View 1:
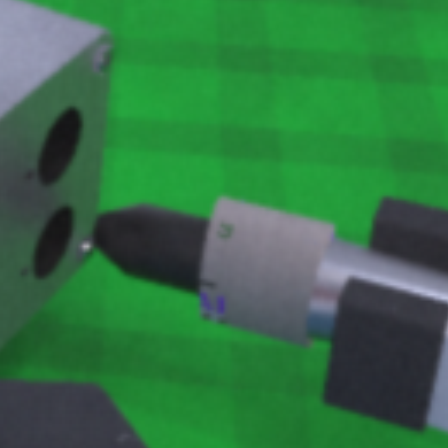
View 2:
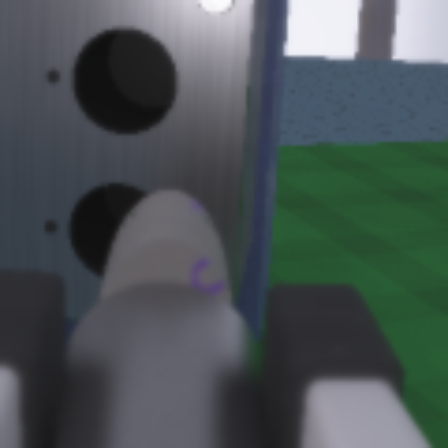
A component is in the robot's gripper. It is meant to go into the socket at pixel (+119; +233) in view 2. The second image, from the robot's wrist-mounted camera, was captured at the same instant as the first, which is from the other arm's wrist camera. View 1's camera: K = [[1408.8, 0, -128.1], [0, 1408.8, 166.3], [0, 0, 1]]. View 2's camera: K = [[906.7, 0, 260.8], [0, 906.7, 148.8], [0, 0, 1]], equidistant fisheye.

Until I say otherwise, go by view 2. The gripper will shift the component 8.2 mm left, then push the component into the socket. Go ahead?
Not yet. Tilt the component's back end 9° left and 2° down in the image, pivoting on its leading end. Then make that move, and guide it straight in.
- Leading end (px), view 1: (98, 229)
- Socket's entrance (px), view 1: (53, 242)
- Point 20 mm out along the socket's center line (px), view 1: (145, 282)
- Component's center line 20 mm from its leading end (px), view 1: (197, 255)
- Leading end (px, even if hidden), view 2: (168, 247)
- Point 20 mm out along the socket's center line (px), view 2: (85, 281)
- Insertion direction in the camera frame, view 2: [0.07, -0.22, 0.97]
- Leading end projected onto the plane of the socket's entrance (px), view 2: (173, 236)
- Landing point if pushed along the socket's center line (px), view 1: (75, 219)
